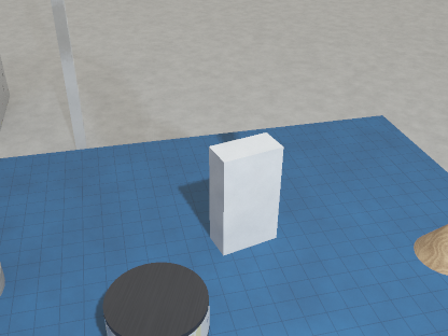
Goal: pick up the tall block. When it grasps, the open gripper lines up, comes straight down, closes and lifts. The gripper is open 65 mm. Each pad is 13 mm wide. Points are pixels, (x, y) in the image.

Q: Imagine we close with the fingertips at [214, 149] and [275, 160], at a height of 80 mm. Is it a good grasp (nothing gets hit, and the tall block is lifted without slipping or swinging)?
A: No.
